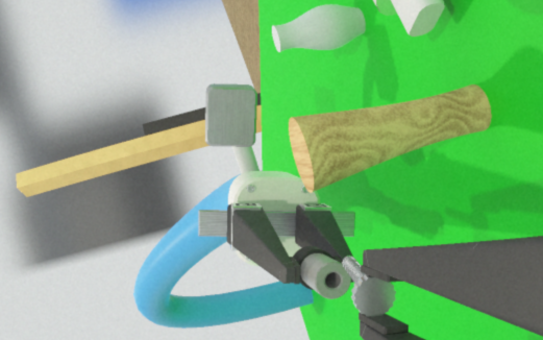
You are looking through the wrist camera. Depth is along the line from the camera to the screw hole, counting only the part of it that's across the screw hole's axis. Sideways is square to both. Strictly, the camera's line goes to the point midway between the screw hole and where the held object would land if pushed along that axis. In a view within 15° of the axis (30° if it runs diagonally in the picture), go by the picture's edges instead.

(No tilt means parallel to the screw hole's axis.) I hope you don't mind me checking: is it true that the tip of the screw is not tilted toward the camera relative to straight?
Yes

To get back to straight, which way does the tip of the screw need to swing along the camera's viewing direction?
Toward the camera

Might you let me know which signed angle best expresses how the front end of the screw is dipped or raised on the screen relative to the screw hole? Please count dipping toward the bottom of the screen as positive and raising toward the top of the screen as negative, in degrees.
-9°

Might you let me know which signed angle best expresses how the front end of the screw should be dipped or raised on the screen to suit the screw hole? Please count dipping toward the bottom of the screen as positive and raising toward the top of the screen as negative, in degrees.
+9°
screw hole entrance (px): (333, 280)
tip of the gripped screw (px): (349, 262)
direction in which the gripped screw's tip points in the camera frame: [0.03, -0.11, 0.99]
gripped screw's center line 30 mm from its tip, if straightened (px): (380, 276)
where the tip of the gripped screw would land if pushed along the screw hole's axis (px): (342, 259)
